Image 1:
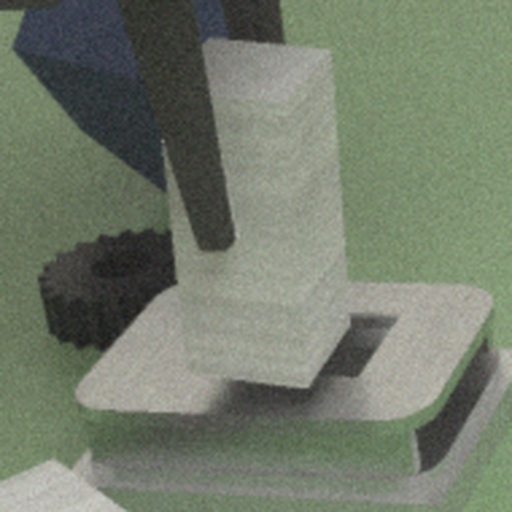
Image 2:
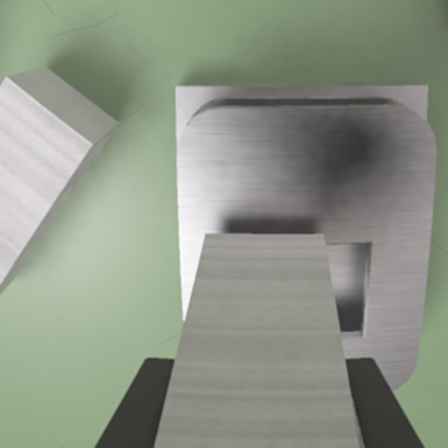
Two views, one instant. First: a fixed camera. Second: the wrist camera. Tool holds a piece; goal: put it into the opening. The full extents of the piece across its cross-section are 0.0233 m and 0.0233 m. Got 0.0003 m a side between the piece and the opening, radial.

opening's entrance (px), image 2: [311, 295]
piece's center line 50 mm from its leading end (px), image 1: [248, 106]
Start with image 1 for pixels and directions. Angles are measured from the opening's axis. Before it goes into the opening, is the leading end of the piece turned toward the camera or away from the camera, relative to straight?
away
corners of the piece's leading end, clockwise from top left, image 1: [235, 311], [350, 325], [307, 388], [187, 373]
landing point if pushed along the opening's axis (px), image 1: [273, 367]
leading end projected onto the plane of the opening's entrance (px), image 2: [264, 274]
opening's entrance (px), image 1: [319, 342]
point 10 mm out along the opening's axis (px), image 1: [311, 296]
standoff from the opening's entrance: 4.1 mm
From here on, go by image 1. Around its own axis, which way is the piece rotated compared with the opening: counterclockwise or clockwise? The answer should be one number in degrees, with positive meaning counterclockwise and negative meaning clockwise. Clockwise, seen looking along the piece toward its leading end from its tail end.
0
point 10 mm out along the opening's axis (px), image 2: [315, 318]
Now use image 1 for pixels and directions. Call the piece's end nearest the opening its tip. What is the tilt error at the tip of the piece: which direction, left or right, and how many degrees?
Left, 5°
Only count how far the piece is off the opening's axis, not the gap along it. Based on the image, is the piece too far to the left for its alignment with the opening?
Yes
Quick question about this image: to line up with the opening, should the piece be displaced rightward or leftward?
It should be displaced rightward.
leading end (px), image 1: [270, 348]
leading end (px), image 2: [264, 283]
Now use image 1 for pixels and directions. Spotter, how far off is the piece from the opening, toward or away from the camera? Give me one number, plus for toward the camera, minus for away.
+6.9 mm
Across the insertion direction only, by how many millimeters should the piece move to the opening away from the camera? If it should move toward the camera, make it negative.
+6.9 mm
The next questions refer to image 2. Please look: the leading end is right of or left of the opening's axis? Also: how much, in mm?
left, 9.6 mm
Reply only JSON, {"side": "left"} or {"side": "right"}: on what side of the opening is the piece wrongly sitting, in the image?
{"side": "left"}
